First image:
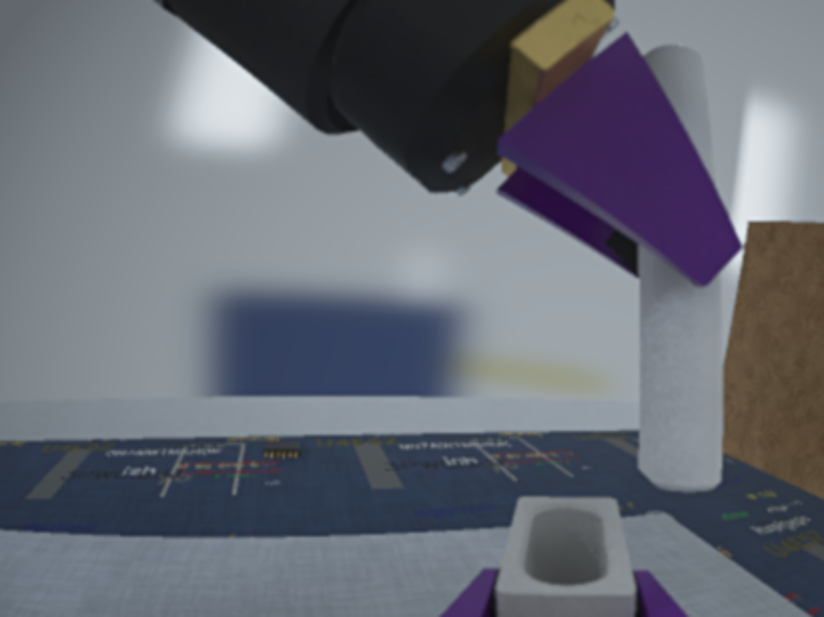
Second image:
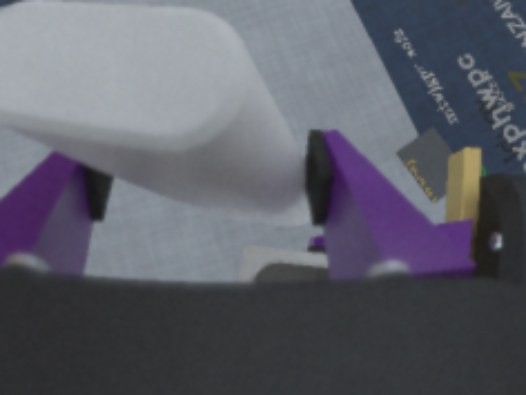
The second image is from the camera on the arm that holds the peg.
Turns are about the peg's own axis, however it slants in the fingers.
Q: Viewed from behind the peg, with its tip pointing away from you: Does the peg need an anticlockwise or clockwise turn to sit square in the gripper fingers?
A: Anticlockwise
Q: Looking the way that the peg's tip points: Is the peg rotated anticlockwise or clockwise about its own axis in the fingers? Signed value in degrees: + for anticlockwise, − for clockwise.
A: -9
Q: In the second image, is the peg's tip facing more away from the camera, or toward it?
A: Away
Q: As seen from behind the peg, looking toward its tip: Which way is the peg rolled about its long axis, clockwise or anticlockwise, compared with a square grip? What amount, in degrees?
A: 9° clockwise
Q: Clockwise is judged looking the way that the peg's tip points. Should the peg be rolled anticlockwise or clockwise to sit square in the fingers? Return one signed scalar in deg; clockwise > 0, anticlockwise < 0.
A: -9
